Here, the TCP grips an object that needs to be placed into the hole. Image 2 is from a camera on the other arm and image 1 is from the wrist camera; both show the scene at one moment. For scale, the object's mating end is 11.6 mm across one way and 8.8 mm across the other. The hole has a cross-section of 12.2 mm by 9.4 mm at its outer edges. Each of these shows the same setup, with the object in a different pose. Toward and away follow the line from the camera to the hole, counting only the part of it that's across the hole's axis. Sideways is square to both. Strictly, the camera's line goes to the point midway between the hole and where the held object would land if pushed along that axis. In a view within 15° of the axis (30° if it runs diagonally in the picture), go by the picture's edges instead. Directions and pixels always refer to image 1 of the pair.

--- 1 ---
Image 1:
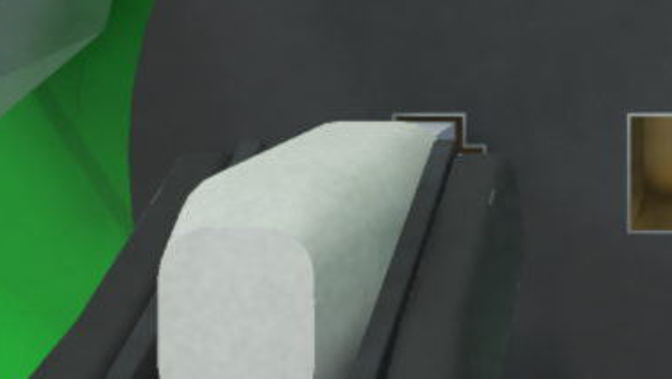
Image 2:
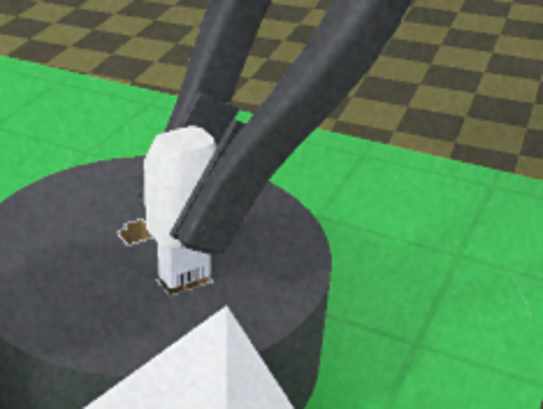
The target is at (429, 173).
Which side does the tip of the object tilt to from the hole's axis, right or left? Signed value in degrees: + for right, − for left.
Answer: 0
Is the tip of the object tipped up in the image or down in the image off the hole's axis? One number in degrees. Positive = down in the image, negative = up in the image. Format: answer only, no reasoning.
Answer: 0
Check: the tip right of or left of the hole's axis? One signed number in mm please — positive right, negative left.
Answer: 0.0
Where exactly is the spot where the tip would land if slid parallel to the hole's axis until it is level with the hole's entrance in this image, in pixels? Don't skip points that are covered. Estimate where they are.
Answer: (429, 173)
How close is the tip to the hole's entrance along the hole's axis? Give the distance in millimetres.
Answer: 1.6 mm

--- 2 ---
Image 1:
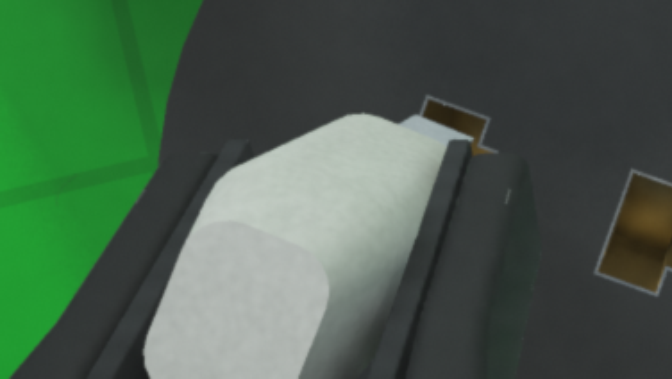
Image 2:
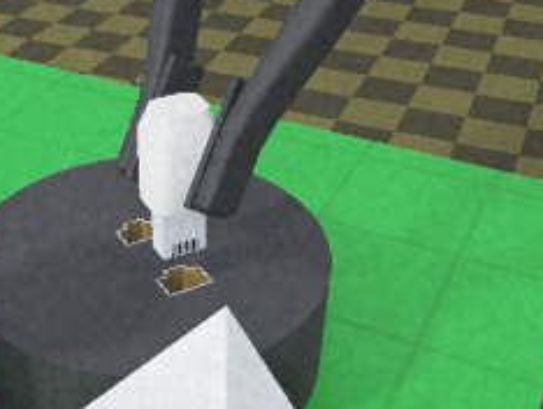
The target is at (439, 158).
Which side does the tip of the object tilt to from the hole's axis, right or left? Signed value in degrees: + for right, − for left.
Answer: 0
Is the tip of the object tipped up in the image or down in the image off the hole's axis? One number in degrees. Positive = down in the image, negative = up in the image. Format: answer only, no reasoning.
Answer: 0
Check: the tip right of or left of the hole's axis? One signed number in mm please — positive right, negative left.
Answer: 1.5
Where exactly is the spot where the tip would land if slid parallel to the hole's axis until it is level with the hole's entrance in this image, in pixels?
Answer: (452, 155)
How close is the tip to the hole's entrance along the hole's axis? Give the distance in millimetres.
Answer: 10.2 mm

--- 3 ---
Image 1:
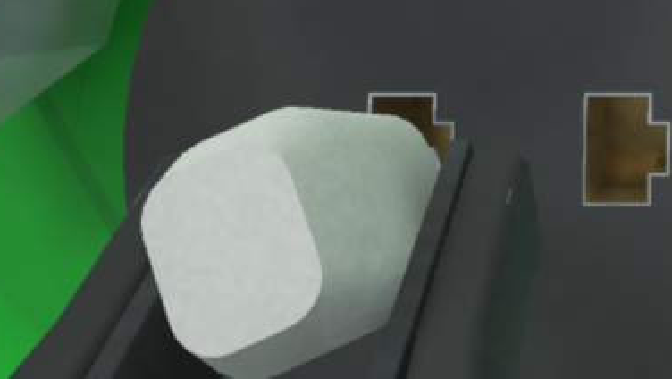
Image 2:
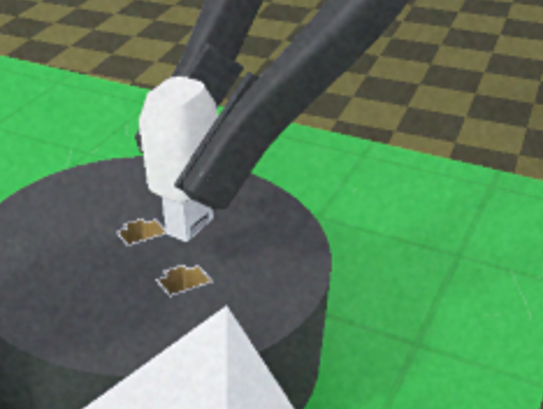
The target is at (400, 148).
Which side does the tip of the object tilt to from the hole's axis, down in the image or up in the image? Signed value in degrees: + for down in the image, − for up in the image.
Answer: 6
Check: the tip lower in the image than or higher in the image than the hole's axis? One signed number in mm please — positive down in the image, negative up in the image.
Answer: 7.5
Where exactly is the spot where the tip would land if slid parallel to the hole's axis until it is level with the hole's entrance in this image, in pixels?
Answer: (455, 195)
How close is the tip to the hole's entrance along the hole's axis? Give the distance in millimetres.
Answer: 11.5 mm

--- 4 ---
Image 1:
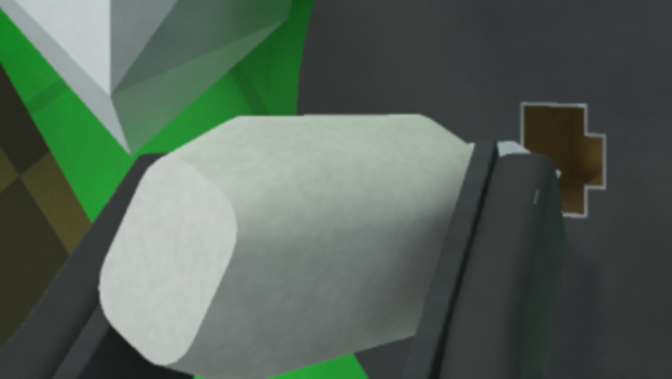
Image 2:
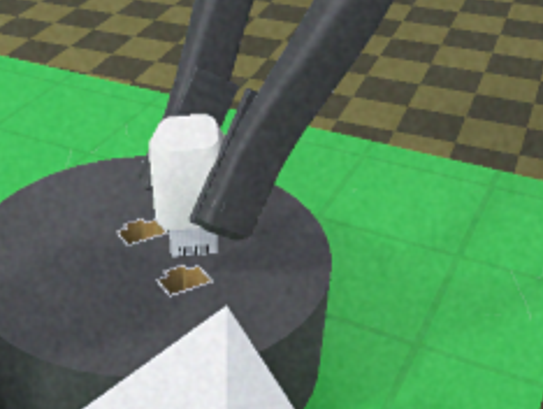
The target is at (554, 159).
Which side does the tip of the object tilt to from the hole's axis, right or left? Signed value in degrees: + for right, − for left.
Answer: 13
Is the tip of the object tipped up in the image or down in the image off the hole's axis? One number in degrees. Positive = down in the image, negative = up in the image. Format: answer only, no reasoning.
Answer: 10
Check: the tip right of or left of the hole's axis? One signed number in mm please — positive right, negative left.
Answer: -0.3
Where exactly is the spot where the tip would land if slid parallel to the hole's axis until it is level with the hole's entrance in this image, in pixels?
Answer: (552, 180)
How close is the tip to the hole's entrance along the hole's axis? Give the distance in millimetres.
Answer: 10.8 mm

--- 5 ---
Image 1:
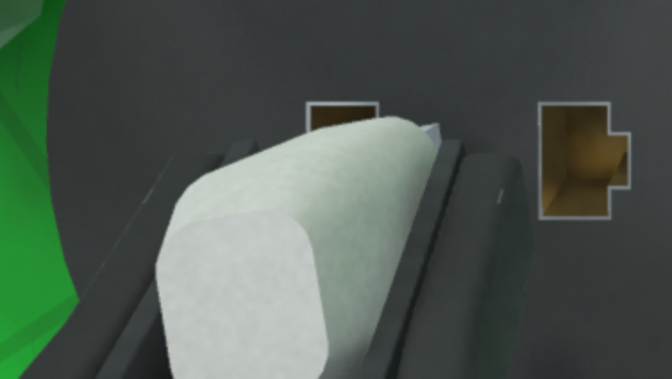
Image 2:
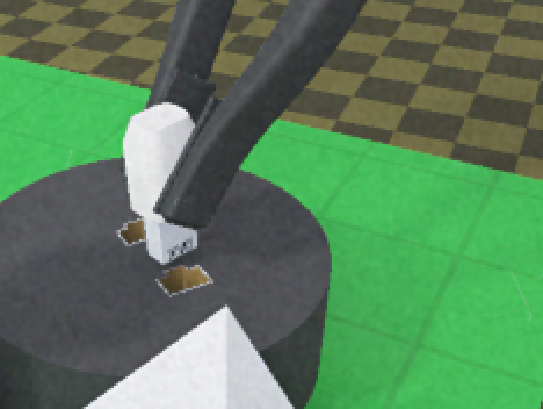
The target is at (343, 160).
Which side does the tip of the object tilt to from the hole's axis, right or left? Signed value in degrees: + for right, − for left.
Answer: -2
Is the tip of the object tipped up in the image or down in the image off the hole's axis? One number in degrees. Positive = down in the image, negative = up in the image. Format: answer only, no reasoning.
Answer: 4
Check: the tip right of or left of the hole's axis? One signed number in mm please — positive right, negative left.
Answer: 9.0
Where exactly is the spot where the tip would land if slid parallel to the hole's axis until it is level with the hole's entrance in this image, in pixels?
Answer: (427, 174)
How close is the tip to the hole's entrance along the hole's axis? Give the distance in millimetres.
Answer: 3.4 mm

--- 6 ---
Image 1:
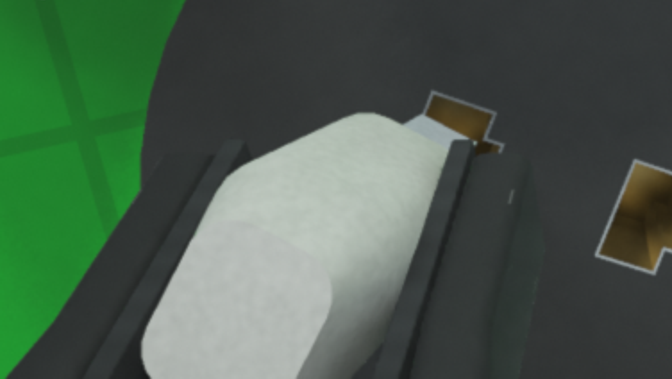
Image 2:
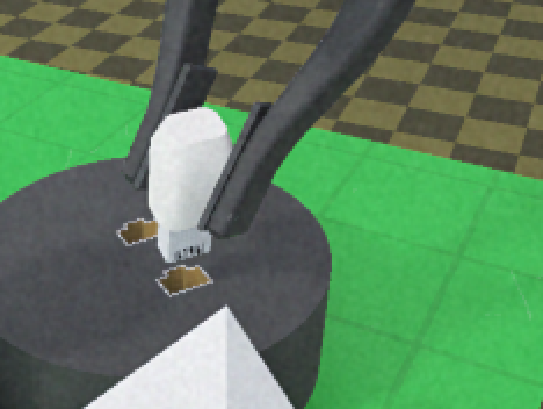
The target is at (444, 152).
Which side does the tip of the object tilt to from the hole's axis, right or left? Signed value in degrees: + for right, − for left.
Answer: 12
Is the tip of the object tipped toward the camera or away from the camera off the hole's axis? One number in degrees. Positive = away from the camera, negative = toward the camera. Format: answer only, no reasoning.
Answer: 3
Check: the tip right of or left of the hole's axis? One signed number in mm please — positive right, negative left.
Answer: -1.1
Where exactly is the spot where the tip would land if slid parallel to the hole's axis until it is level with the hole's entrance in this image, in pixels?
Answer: (437, 142)
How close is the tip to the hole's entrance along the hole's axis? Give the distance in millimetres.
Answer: 11.4 mm
